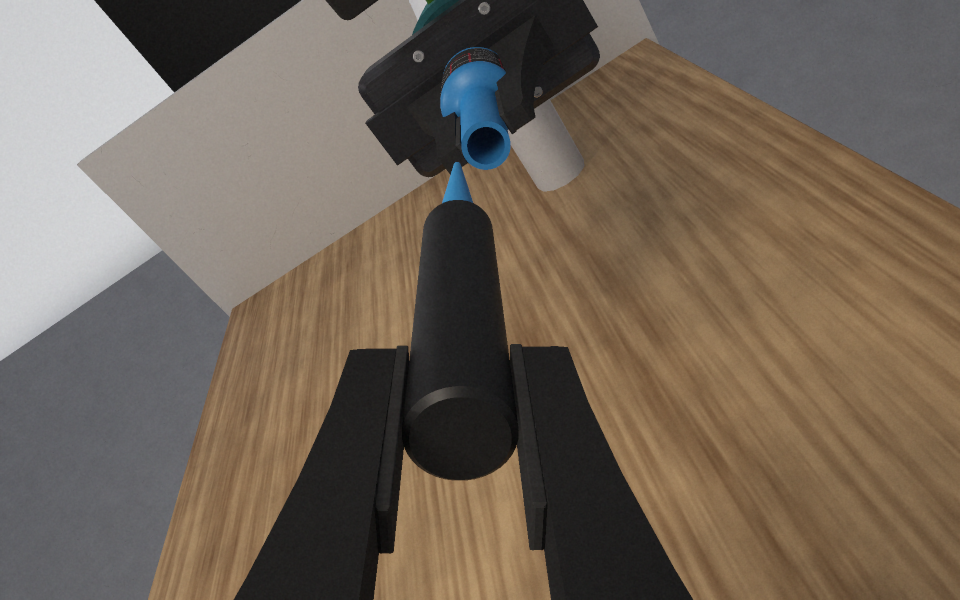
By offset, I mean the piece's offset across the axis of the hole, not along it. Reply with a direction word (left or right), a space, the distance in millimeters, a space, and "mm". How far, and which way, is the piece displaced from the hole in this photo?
left 8.6 mm

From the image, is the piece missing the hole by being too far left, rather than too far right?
Yes

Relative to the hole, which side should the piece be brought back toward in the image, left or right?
Right

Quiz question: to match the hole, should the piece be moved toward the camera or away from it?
Toward it

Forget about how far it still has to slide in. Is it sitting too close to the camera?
No
